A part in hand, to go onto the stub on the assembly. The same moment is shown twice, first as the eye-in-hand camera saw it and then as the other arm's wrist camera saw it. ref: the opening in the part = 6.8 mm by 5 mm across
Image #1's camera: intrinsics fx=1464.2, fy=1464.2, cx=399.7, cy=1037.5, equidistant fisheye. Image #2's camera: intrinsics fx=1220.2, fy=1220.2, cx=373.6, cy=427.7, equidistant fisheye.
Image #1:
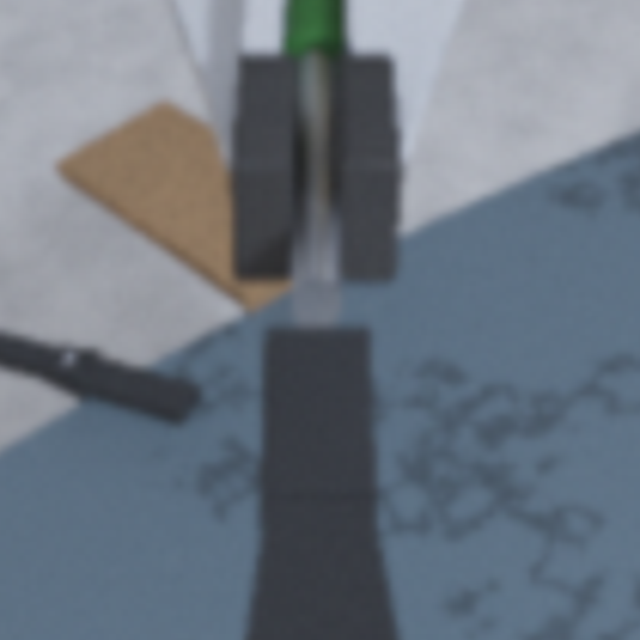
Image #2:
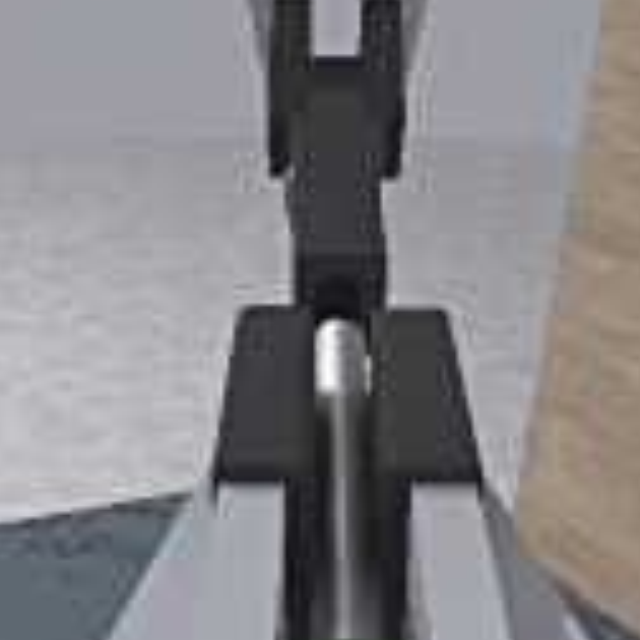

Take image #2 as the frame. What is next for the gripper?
It's lined up and straight, so slide it straight on.
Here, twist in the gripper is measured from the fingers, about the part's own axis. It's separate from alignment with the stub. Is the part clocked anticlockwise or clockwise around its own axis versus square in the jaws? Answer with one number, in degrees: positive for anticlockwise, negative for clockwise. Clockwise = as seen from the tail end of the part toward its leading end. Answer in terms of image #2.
0
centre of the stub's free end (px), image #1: (316, 303)
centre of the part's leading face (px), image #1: (316, 369)
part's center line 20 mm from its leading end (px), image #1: (318, 526)
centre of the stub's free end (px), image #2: (339, 352)
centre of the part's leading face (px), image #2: (338, 307)
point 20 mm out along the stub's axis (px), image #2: (338, 269)
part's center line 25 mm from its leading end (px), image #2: (337, 222)
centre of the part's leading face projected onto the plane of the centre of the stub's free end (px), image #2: (339, 352)
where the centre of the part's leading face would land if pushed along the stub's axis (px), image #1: (316, 303)
